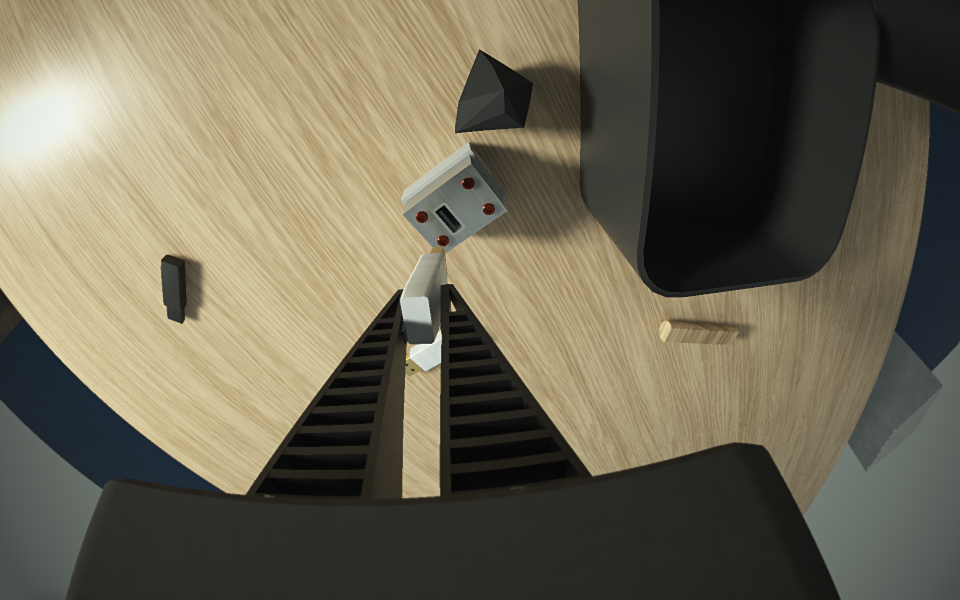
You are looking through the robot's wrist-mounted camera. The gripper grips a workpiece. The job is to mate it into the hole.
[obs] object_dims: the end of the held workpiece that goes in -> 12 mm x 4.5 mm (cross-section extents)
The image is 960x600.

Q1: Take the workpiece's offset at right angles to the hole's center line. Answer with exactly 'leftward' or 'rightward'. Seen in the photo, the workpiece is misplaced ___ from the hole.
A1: leftward
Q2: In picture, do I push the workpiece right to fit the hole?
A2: Yes
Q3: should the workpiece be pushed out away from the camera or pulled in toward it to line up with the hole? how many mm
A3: pulled in toward the camera, 8.9 mm
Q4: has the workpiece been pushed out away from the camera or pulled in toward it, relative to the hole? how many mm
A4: pushed out away from the camera, 8.9 mm
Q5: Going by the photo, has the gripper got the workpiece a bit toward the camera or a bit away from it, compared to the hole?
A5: A bit away from the camera, 8.9 mm.
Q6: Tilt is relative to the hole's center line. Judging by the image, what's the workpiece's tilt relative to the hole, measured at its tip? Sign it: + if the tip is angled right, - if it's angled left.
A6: 7.2°
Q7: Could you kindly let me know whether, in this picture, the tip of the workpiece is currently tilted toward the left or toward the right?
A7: The tip is tilted toward the right.
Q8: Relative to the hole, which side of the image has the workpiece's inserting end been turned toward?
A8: Right
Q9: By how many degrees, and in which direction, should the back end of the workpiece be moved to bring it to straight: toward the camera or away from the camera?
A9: 9.0°, away from the camera
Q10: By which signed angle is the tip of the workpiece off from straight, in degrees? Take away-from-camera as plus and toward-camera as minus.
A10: +9.0°
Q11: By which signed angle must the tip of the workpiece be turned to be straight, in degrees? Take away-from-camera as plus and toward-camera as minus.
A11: -9.0°
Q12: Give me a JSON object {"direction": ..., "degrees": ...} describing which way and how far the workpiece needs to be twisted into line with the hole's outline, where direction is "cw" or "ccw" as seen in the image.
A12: {"direction": "ccw", "degrees": 31.6}
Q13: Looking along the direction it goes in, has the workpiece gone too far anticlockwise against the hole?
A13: No
